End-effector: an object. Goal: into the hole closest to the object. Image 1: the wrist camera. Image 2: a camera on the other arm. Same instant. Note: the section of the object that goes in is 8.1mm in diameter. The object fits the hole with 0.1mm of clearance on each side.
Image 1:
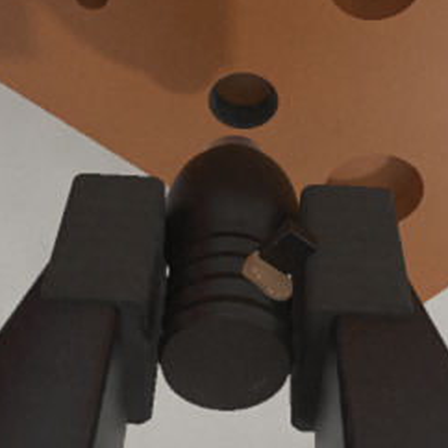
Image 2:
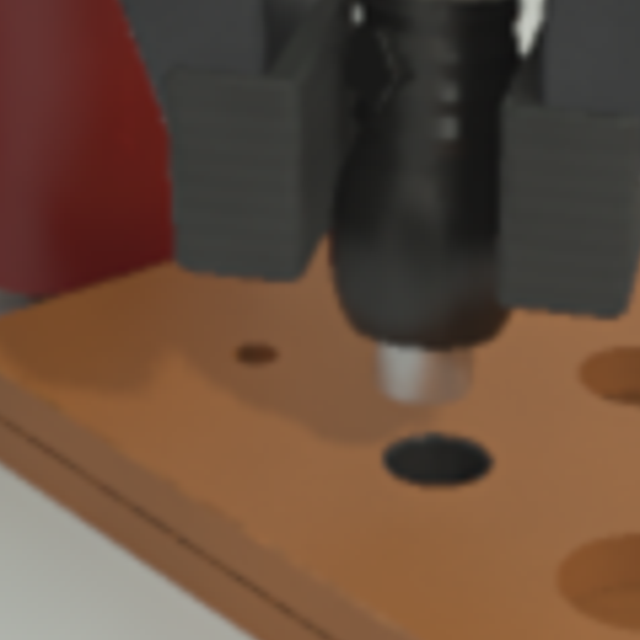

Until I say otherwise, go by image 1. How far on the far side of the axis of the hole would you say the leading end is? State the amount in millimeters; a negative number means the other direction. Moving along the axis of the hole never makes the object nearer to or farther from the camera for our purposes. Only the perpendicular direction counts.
3.1
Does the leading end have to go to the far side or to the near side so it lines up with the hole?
Near side
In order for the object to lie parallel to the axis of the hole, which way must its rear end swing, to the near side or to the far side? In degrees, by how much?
Far side, 6 deg
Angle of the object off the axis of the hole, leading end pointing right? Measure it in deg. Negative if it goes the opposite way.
0
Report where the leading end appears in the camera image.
(233, 161)
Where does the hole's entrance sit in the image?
(243, 101)
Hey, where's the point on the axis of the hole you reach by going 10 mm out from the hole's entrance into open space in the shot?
(241, 150)
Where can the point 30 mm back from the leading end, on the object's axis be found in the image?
(226, 351)
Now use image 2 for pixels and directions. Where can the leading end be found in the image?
(422, 386)
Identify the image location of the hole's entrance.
(437, 460)
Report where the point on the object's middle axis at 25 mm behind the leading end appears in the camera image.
(437, 72)
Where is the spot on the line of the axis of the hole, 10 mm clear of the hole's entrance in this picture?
(440, 351)
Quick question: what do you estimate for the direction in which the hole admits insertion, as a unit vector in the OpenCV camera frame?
[-0.06, 0.82, 0.58]
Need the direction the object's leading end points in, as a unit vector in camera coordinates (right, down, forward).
[-0.08, 0.87, 0.48]
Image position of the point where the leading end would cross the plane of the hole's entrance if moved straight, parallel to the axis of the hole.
(420, 477)
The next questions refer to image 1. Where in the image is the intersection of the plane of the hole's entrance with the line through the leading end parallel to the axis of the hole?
(235, 120)
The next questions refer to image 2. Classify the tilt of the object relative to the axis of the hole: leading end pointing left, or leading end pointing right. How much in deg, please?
Left, 1 deg
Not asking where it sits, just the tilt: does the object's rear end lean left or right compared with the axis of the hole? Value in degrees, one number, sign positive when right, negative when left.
1
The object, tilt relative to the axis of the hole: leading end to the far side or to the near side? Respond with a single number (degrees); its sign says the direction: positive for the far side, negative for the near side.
-6
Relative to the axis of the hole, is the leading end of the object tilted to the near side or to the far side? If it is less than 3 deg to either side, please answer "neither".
Near side
